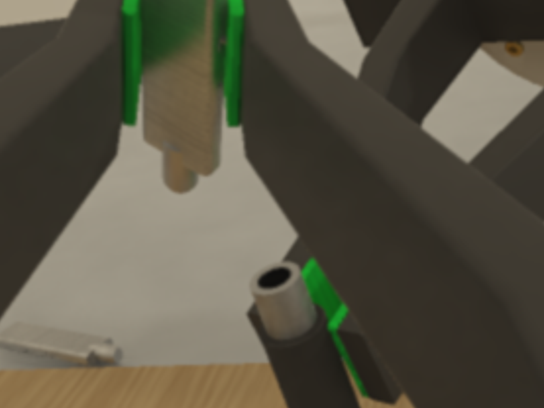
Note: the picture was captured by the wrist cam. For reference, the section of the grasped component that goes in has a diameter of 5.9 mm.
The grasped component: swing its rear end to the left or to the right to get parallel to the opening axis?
Left
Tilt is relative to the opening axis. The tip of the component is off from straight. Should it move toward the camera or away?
toward
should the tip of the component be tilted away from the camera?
no
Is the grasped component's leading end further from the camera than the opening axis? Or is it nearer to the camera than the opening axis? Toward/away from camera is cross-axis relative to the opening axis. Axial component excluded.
Nearer
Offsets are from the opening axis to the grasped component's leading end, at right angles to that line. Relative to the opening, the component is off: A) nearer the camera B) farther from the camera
A
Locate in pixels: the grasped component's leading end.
[180, 181]
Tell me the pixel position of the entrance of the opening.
[274, 278]
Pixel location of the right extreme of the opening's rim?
[291, 271]
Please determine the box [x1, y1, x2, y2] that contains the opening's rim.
[257, 266, 292, 289]
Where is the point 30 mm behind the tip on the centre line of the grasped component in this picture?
[182, 49]
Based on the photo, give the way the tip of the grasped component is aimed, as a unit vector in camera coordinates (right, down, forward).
[-0.02, 0.76, 0.65]
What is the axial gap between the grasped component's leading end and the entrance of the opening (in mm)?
24 mm
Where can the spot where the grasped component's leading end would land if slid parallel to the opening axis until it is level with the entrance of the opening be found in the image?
[231, 308]
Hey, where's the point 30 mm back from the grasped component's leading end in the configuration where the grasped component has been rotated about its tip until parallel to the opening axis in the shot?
[113, 12]
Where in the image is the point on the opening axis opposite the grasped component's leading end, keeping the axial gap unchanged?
[226, 153]
